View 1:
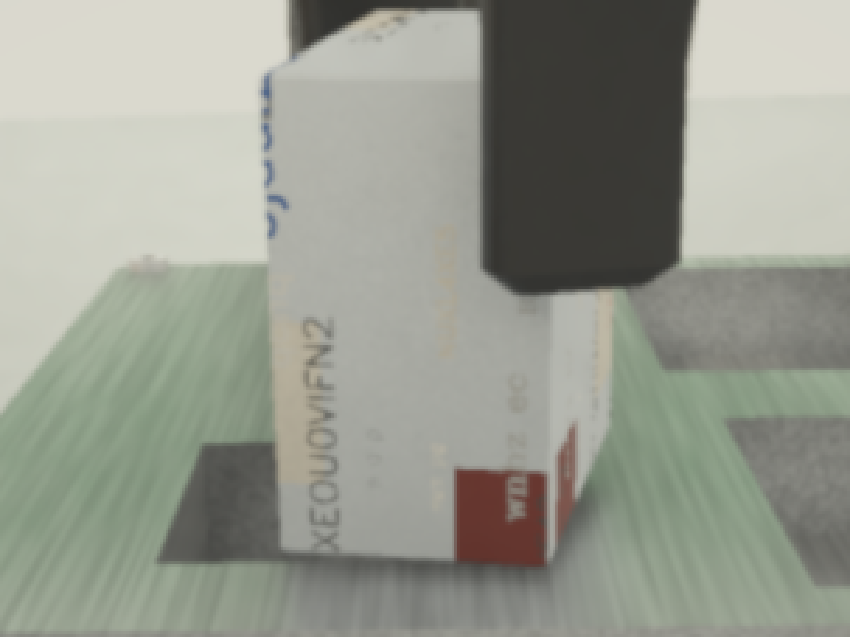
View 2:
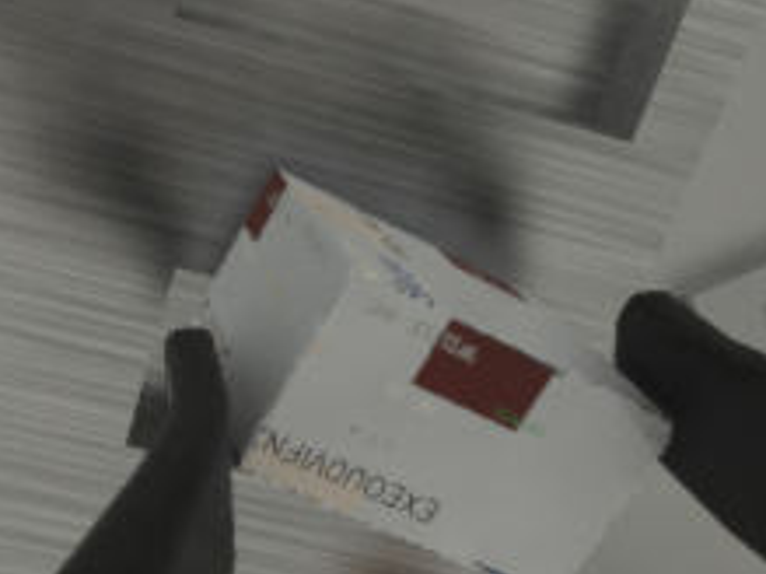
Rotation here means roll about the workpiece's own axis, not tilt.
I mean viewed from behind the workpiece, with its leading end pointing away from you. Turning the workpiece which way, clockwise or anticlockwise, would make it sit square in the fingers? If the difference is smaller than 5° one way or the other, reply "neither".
anticlockwise

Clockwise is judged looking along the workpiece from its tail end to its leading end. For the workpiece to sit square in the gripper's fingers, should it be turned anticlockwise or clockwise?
anticlockwise

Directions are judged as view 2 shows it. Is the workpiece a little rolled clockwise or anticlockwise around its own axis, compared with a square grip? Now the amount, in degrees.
clockwise, 31°
